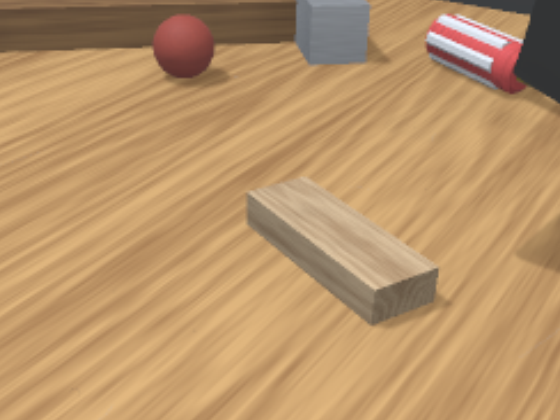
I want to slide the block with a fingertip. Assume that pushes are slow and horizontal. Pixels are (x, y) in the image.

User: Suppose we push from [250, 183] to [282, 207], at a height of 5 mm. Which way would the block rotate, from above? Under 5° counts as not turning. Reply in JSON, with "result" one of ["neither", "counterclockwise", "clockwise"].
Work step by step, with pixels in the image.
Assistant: In the image, it goes mostly right.
The center of mass is at [334, 243].
The push's line passes through the center of mass.
Pushing right, through the center of mass, slides it with almost no turn.
Answer: {"result": "neither"}
